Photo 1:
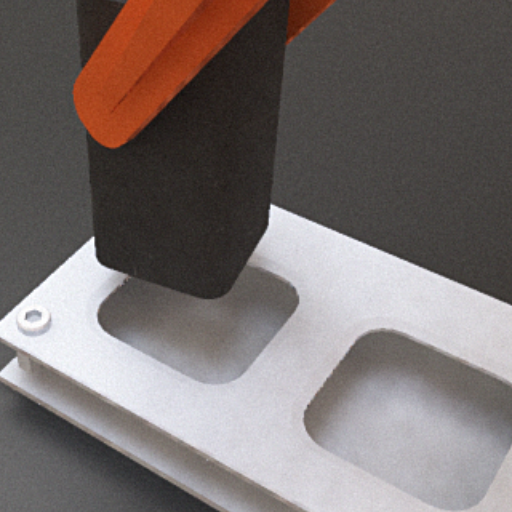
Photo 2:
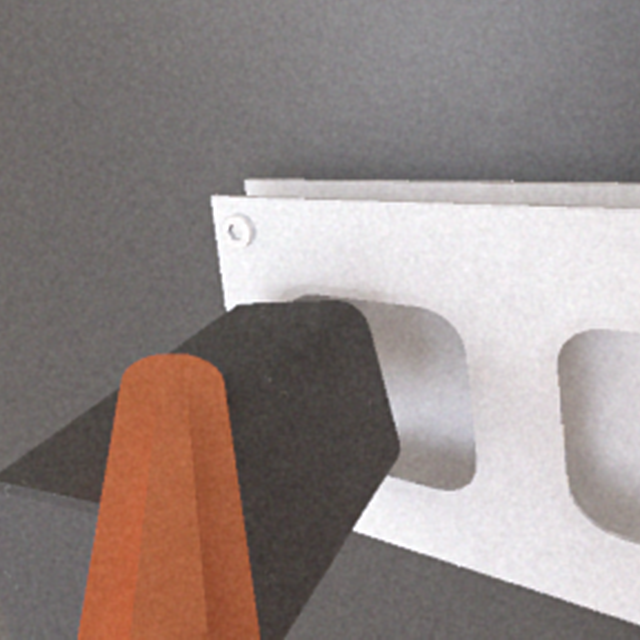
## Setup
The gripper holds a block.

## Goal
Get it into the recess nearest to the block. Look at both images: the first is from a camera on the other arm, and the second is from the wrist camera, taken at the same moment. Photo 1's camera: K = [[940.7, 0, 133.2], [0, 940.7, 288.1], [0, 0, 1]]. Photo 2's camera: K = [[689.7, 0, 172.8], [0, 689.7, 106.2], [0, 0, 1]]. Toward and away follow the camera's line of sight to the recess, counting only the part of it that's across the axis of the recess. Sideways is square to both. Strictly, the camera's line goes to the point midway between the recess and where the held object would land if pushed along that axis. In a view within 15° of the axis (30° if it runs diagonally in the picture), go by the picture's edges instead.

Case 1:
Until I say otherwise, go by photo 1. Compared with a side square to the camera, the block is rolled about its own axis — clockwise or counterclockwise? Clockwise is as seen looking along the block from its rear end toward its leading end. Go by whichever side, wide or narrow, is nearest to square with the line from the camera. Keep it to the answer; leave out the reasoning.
clockwise

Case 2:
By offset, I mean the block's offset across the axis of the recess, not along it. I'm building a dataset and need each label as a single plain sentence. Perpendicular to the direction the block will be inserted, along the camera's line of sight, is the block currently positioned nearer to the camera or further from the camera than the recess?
It is positioned further from the camera.

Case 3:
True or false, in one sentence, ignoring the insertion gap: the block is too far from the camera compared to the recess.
True, it is too far from the camera.

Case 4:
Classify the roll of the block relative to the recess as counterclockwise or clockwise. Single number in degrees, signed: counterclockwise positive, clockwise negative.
+9

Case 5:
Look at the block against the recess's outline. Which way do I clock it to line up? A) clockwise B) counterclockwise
A

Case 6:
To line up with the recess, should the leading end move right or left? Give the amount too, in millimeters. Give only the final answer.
3.1 mm right

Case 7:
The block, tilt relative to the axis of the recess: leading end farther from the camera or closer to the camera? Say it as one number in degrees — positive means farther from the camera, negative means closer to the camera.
-1

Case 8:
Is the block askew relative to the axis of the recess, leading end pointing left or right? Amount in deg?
1 degree right

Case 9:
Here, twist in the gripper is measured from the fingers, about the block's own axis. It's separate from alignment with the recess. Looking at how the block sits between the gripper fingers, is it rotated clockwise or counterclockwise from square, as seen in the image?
Counterclockwise

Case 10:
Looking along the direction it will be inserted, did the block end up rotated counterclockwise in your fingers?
Yes
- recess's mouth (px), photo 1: [198, 302]
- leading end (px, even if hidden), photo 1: [183, 240]
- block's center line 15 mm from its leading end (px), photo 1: [183, 172]
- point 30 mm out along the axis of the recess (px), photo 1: [205, 165]
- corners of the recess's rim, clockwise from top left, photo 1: [81, 317], [176, 225], [312, 287], [225, 393]
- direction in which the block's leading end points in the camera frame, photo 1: [0.03, 0.71, 0.70]
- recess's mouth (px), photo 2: [372, 391]
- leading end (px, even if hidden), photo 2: [309, 378]
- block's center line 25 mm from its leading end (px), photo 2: [220, 470]
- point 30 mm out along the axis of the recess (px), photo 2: [285, 508]
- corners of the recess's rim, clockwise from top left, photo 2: [278, 292], [460, 314], [479, 504], [299, 455]
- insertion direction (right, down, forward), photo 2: [0.59, -0.15, 0.80]
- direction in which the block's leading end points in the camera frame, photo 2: [0.60, -0.15, 0.79]
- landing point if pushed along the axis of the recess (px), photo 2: [330, 356]
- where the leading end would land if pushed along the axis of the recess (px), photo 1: [182, 272]
